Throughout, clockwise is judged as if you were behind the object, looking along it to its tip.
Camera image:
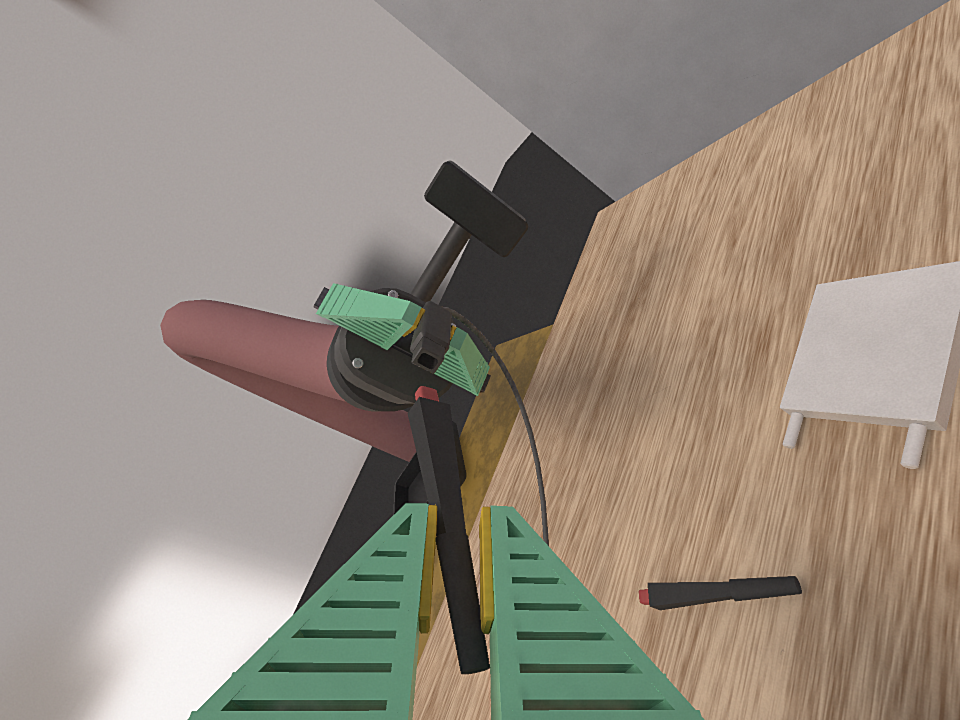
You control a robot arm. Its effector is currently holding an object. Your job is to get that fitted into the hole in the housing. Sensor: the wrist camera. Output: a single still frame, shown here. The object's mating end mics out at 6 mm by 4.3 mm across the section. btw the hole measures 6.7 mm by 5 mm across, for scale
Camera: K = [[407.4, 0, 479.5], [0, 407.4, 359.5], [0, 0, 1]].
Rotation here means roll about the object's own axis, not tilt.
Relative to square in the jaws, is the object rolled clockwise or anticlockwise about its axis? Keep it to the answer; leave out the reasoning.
Clockwise
